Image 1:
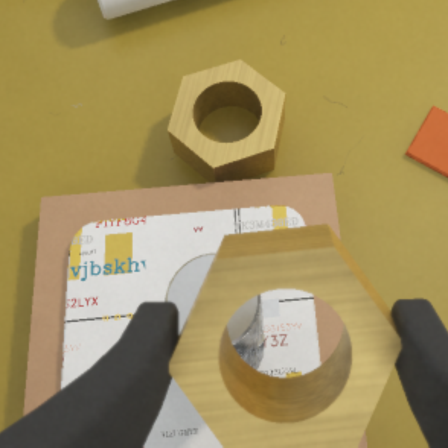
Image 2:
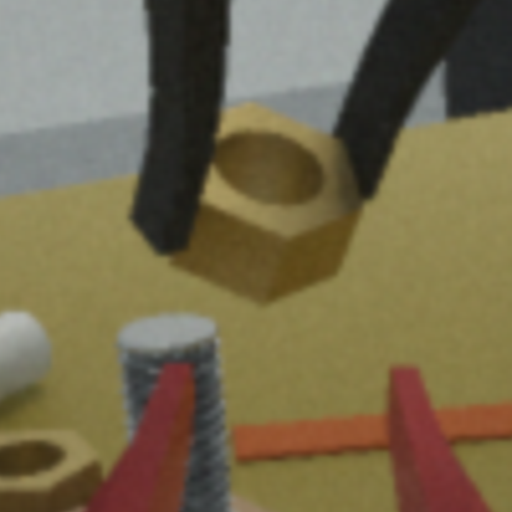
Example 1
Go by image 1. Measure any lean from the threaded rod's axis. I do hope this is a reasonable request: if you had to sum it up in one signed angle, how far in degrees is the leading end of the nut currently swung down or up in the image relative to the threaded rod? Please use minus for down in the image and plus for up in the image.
+31°

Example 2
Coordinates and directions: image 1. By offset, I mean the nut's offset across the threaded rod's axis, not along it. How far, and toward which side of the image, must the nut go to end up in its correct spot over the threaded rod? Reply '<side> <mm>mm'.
left 14.6mm

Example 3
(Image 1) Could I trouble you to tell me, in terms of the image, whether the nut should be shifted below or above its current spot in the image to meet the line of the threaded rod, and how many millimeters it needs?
Above, 7.1 mm

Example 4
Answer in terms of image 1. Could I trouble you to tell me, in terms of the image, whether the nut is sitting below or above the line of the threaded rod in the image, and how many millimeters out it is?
Below, 7.1 mm

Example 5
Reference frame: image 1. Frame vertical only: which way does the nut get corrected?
Toward the top
